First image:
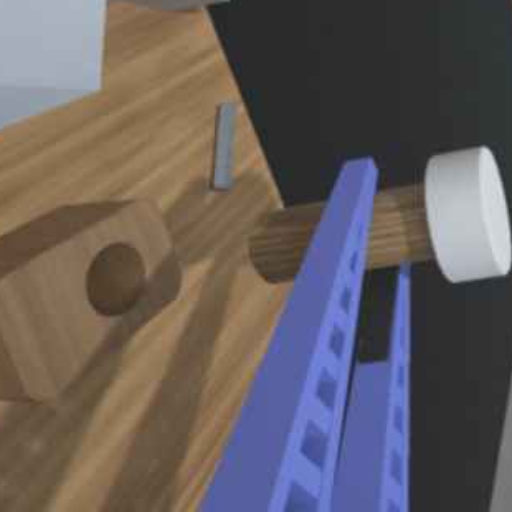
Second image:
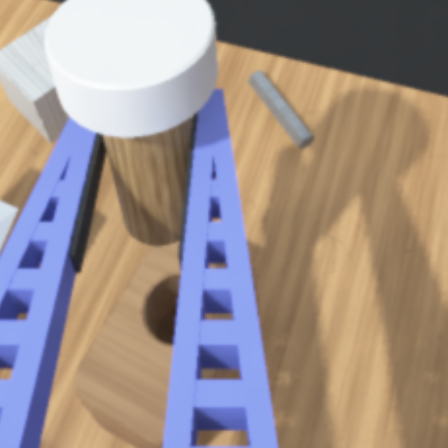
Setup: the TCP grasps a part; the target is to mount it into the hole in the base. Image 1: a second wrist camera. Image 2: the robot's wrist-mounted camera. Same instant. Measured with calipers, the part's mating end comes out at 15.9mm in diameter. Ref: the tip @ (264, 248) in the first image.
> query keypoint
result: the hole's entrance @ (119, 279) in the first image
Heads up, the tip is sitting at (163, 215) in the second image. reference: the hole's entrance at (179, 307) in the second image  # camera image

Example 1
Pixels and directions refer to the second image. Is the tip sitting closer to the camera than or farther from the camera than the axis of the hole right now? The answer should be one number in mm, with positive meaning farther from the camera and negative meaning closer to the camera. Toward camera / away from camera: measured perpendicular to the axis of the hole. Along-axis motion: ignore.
6
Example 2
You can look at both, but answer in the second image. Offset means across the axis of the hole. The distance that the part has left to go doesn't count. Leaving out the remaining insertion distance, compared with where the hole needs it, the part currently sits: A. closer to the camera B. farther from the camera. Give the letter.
B
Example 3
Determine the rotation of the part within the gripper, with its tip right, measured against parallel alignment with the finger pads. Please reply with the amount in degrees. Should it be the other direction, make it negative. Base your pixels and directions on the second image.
0
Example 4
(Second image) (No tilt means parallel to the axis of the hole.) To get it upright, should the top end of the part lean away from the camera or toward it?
toward
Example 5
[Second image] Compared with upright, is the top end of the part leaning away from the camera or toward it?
away
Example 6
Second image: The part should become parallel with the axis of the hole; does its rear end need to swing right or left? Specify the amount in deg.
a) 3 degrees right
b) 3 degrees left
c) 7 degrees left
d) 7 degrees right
b
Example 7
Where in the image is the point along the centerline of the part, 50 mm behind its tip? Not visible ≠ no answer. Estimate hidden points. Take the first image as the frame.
(484, 211)
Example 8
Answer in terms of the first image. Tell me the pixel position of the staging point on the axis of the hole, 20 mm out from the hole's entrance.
(192, 275)
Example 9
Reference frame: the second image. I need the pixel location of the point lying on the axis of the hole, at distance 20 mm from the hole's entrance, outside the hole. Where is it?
(170, 274)
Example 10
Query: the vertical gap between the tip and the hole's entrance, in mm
36 mm
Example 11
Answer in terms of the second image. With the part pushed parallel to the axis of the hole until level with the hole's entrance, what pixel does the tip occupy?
(180, 281)
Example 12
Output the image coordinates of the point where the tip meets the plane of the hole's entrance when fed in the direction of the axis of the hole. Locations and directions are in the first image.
(133, 256)
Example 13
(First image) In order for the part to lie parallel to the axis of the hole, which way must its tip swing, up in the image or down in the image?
up
